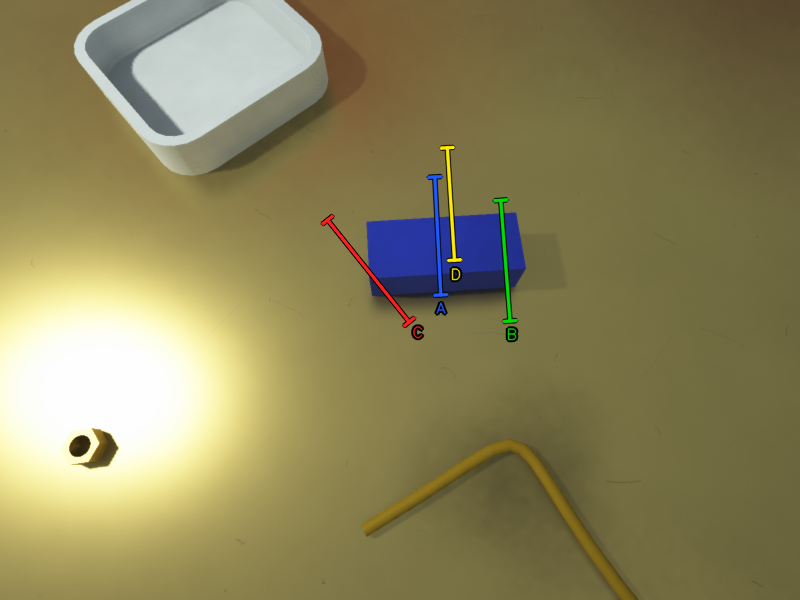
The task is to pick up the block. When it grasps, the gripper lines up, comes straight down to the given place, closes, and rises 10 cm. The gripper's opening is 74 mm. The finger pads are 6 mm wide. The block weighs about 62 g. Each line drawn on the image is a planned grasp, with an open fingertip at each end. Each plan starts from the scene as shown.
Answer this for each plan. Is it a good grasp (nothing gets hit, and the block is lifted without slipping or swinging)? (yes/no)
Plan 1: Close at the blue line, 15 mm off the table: yes
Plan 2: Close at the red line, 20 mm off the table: no
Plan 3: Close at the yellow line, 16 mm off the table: no
